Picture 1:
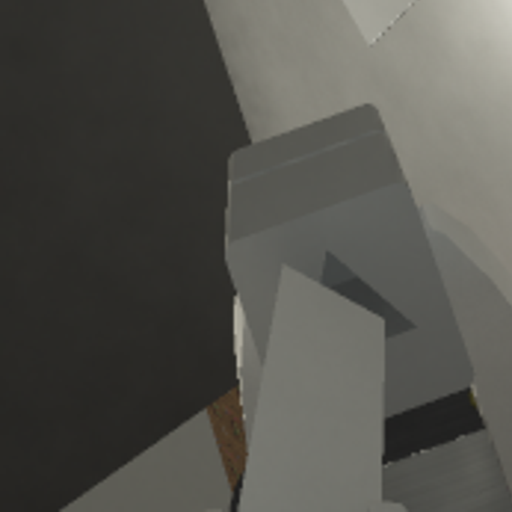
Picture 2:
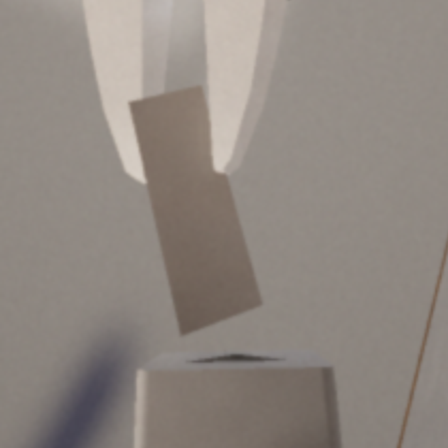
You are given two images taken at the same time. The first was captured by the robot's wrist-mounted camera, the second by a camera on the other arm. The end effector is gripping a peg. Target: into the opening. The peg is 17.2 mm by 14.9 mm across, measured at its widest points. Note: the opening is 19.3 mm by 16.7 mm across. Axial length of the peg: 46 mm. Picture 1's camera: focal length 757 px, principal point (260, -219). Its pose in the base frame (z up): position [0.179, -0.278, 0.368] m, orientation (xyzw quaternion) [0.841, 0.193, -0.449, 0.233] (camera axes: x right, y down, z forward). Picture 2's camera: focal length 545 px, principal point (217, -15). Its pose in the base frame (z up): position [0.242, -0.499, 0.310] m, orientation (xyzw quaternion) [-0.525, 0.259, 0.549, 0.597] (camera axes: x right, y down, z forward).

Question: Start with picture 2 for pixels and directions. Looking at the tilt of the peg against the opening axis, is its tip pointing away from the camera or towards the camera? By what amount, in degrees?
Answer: 8° away

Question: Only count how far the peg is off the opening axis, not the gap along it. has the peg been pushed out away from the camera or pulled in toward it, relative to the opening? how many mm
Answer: pushed out away from the camera, 6.2 mm

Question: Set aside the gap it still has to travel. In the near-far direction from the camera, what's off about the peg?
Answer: It's too far from the camera.

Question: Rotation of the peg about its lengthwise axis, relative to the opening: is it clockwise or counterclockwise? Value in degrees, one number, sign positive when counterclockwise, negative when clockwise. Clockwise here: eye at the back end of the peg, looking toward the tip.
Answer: 15

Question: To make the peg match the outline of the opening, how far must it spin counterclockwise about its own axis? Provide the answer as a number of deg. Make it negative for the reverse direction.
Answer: -15

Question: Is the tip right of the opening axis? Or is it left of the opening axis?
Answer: Left

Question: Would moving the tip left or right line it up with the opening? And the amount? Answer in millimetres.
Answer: 3.5 mm right

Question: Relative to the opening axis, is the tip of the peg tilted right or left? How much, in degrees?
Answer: 15° right

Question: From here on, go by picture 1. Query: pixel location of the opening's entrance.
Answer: (349, 315)

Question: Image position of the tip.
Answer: (319, 314)

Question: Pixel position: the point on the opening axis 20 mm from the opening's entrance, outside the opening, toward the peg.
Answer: (369, 417)

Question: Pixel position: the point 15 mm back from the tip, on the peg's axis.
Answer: (308, 413)

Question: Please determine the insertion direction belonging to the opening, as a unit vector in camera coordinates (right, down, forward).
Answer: [-0.01, 0.02, 1.00]

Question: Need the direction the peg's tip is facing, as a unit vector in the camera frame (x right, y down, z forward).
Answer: [0.18, -0.20, 0.96]

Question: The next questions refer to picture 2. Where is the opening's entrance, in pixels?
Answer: (236, 358)

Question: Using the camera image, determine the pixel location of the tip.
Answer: (217, 317)

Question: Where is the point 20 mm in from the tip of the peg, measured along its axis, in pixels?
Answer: (191, 214)

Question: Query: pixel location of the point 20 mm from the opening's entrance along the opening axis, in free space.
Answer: (232, 240)

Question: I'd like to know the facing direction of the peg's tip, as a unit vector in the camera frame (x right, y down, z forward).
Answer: [0.28, 0.89, -0.36]

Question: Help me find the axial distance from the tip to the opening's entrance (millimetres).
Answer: 6.5

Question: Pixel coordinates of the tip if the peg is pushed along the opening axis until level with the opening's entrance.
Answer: (217, 356)

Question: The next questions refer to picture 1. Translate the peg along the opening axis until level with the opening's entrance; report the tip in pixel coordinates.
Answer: (315, 286)

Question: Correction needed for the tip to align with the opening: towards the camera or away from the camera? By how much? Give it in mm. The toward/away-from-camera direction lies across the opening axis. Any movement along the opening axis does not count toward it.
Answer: 5.4 mm away

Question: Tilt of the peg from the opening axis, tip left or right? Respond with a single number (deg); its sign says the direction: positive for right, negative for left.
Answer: 13
